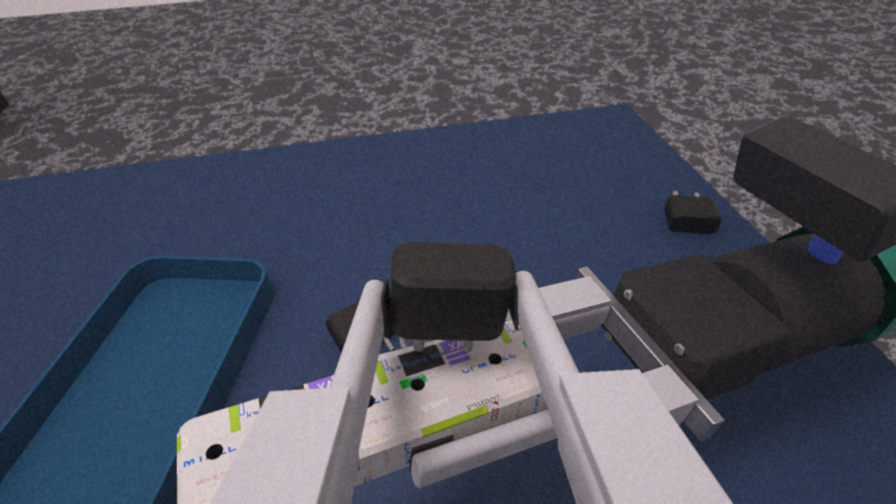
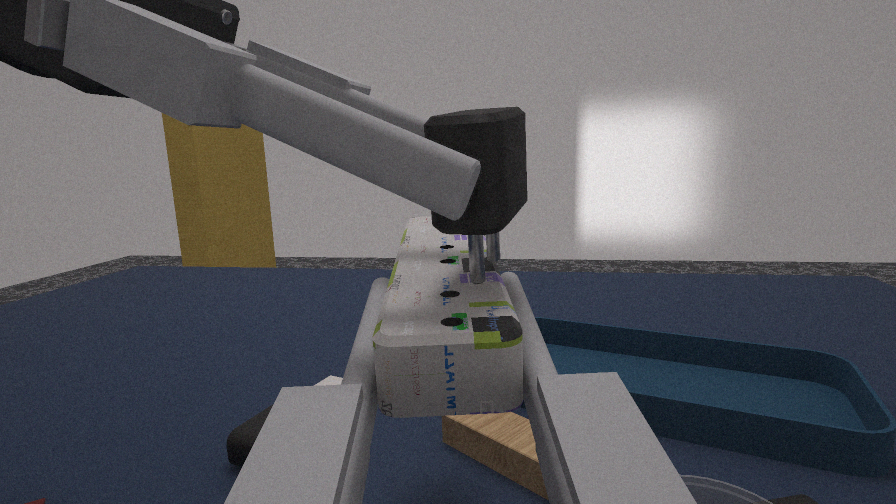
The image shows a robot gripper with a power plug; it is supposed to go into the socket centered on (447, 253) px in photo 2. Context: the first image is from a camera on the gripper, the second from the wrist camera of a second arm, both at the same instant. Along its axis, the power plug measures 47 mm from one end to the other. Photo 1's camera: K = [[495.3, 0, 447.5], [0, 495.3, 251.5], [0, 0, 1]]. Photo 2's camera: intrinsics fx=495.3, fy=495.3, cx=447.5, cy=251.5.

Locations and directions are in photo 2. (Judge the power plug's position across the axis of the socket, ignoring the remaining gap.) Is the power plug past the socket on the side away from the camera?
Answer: No
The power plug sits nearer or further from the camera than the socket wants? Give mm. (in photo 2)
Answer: Nearer, 23.6 mm.
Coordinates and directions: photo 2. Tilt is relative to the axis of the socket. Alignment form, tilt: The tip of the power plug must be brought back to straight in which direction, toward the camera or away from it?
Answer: The tip must be brought back 2.4° toward the camera.
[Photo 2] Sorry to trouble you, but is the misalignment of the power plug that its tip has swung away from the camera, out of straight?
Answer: Yes
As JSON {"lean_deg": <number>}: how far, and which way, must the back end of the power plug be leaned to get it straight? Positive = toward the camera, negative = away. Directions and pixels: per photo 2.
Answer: {"lean_deg": -2.4}
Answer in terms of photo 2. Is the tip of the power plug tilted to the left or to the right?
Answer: The tip is tilted to the right.
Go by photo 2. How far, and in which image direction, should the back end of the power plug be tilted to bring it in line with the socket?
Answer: 1.8° to the right
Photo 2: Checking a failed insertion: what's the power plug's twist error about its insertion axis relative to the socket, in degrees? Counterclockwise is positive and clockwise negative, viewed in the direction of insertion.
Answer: -20.1°
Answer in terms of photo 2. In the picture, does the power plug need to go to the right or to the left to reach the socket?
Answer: It needs to go to the left.
